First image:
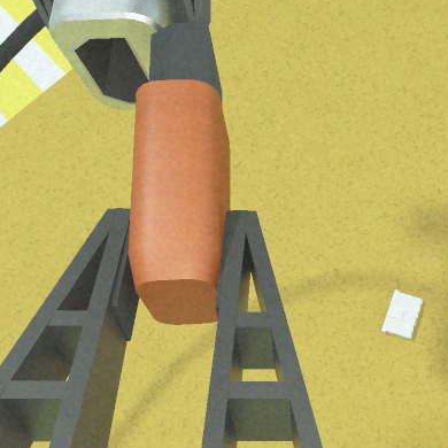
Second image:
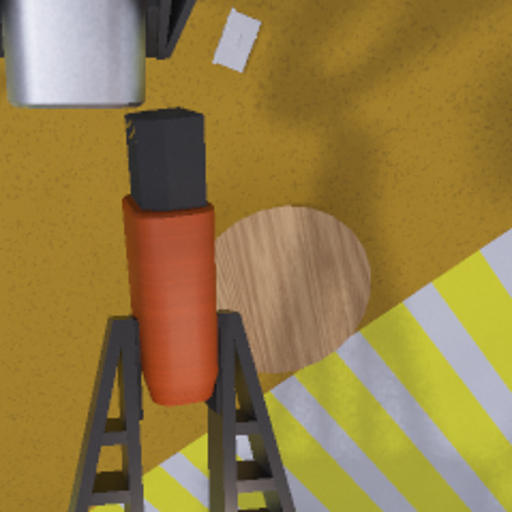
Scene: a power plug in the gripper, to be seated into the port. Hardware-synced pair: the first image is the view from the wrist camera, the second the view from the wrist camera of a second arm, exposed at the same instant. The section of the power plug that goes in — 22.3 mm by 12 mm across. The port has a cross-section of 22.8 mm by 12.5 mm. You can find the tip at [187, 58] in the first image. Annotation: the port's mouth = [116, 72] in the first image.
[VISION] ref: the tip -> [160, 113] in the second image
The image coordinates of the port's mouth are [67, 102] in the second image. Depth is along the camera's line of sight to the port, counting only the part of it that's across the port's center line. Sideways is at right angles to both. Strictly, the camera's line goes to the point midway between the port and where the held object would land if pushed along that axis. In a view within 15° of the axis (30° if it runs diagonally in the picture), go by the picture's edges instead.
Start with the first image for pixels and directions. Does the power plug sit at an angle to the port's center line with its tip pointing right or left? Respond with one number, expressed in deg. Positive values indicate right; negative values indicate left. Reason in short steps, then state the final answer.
Tip at [187, 58]
50 mm back along its center line: [183, 271]
If it were straight, that would be at [160, 272]
The difference has a component of 21.4 px right
At about 5.44 px/mm, that's 21.4 / 5.44 = 3.9 mm
Its back end leans asin(3.9 / 50) = 4° that way, so its tip points left
=> -4

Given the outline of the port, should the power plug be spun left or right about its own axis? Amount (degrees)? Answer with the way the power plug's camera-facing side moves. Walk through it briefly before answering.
Across its tip, its midline runs from [158, 59] to [215, 57]
Matched to the port, that would run from [159, 61] to [214, 55]
So it's rolled about 7° right
=> Left, 7°

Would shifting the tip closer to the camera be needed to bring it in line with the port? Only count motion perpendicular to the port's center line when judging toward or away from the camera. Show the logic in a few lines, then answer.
The first image: tip at [187, 58], port at [116, 72]
The second image: tip at [160, 113], port at [67, 102]
Let g be the gap along the axis, d the offset away from the first image's camera, and s the offset to the right in the first image
s ≈ 14.2 mm
In the first image it looks -6.5 mm out along the axis: 0.82 g + 0.58 d - 0.03 s = -6.5
In the second image it looks 2.0 mm out along the axis: 1.0 g - 0.06 d - 0.02 s = 2.0
Solving: g = 1.5 mm, d = -12.6 mm
=> No

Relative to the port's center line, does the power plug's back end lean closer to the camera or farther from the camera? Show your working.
Tip at [187, 58]
50 mm back along its center line: [183, 271]
If it were straight, that would be at [160, 272]
The difference has a component of 3.8 px closer to the camera
At about 1.92 px/mm, that's 3.8 / 1.92 = 2.0 mm
Its back end leans asin(2.0 / 50) = 2° that way, so its tip points farther from the camera
=> Closer

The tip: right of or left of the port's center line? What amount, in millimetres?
Right, 14.2 mm
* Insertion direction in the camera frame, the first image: [0.01, -0.93, 0.37]
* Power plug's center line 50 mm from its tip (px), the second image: [174, 356]
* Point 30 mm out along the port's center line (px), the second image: [73, 255]
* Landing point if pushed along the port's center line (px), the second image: [160, 104]
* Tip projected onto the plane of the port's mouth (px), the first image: [188, 52]

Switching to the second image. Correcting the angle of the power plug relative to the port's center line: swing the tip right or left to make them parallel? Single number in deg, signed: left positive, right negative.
-5

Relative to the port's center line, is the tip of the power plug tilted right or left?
Left
